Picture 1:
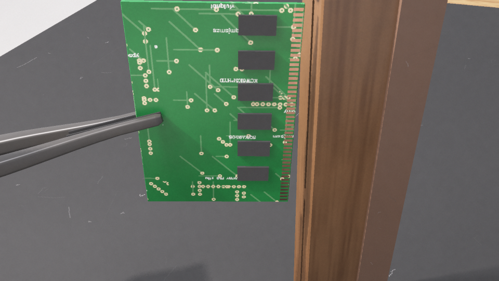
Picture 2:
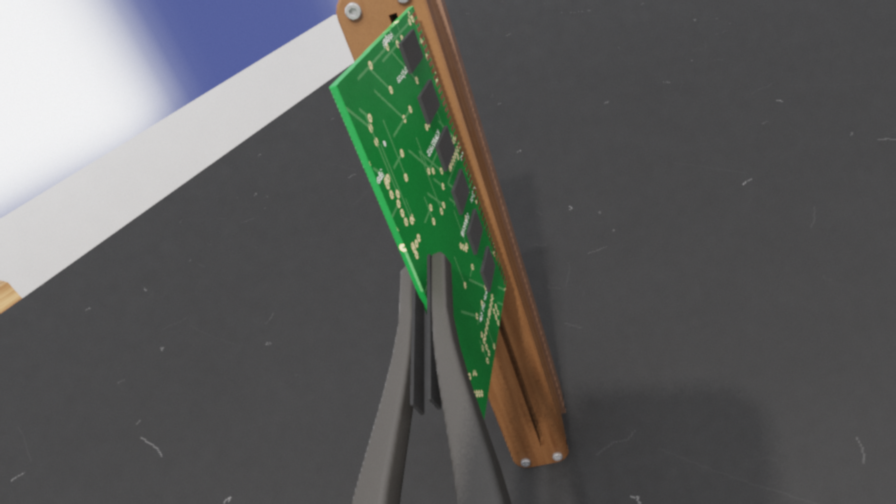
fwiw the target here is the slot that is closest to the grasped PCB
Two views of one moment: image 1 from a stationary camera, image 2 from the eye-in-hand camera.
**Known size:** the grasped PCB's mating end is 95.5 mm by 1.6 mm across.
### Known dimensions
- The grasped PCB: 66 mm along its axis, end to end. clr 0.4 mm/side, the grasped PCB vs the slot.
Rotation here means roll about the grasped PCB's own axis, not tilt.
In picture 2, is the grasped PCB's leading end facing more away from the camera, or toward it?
away
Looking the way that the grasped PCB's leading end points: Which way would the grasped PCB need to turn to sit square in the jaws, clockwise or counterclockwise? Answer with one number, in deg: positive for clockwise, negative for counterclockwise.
-9
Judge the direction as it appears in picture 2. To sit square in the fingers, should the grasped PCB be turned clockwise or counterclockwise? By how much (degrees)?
counterclockwise, 9°
